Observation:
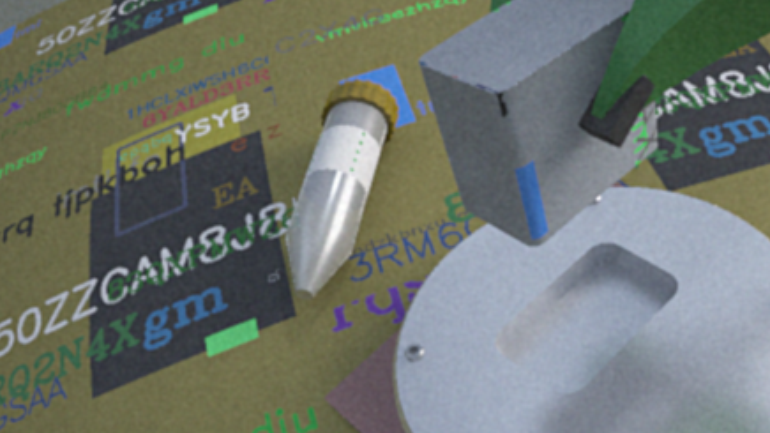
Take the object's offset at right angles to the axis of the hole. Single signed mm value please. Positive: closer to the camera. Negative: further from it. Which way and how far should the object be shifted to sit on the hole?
2.0

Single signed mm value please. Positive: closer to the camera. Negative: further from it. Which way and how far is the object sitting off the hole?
-2.0

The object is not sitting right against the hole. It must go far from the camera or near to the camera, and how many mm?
Near to the camera, by 2.0 mm.
